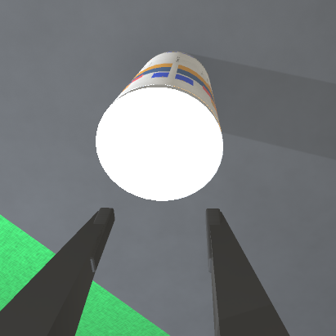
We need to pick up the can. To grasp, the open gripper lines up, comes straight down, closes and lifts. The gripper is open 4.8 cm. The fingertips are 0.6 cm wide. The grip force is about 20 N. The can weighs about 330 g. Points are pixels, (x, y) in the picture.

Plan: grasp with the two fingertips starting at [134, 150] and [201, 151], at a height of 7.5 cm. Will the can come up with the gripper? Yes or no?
No
